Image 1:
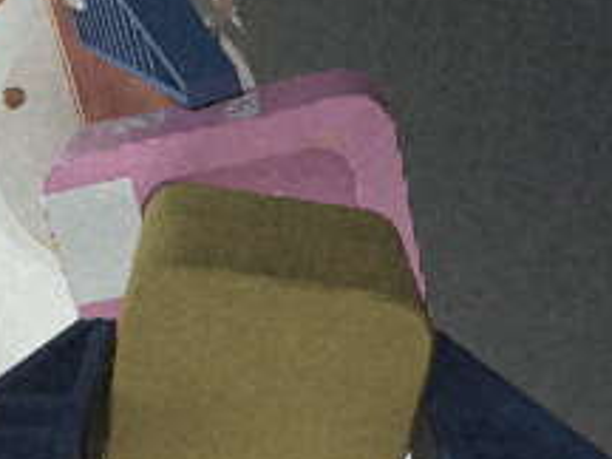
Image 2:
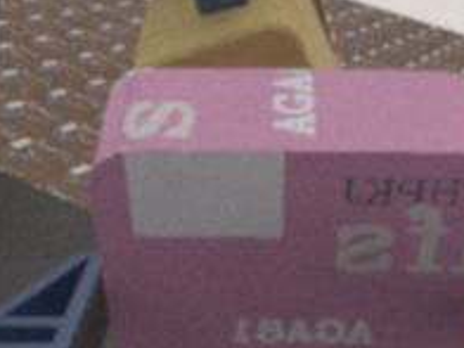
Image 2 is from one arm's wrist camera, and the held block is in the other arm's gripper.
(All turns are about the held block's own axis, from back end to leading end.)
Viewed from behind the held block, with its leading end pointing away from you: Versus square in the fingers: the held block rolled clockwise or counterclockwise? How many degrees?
clockwise, 7°
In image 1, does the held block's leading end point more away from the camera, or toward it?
away
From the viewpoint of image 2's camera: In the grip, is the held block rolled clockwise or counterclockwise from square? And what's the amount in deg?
counterclockwise, 7°
